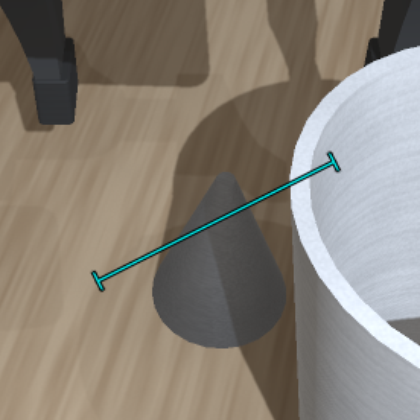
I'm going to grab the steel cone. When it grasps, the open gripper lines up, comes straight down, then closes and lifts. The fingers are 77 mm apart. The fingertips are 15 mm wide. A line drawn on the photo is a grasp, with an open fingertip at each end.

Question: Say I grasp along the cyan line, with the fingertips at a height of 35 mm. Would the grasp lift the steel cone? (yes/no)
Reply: yes
